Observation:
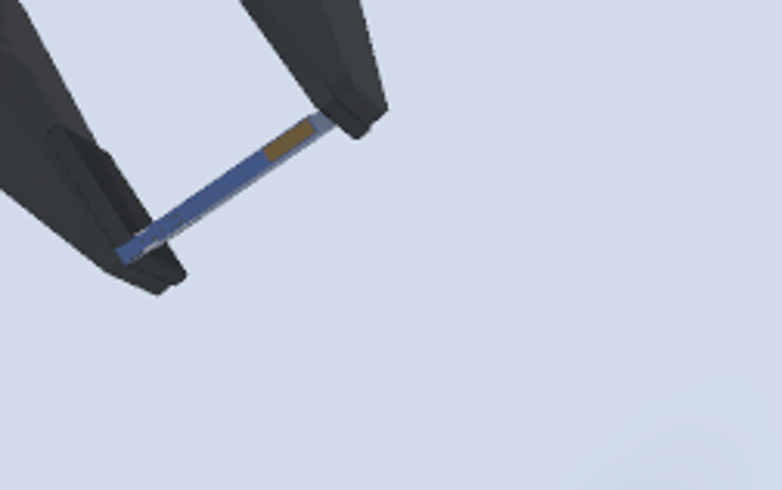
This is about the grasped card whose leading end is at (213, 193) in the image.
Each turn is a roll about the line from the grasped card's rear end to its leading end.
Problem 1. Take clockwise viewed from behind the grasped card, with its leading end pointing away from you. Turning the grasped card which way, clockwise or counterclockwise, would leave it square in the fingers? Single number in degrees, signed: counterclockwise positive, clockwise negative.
-5.1
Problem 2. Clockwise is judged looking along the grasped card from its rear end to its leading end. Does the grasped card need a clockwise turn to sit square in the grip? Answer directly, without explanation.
yes
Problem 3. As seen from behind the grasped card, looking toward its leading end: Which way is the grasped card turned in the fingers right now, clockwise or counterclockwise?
counterclockwise
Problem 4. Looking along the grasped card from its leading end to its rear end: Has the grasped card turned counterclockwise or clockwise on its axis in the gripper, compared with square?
clockwise
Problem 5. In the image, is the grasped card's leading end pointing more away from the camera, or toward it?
toward
